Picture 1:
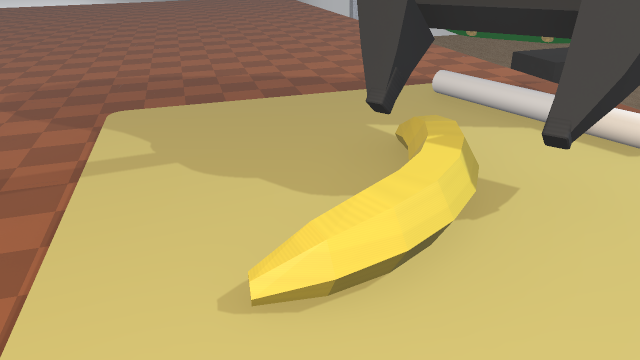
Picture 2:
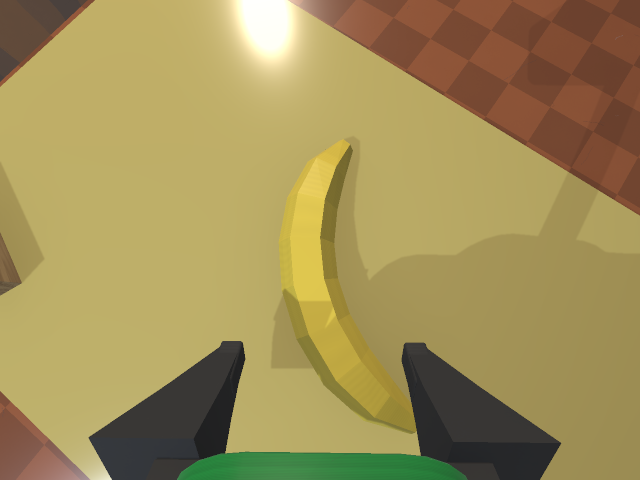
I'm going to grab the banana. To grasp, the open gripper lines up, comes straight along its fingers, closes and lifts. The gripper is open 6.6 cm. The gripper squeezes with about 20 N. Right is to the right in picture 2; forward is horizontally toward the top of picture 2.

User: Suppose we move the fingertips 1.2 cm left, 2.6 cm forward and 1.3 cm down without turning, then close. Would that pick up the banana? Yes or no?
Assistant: Yes
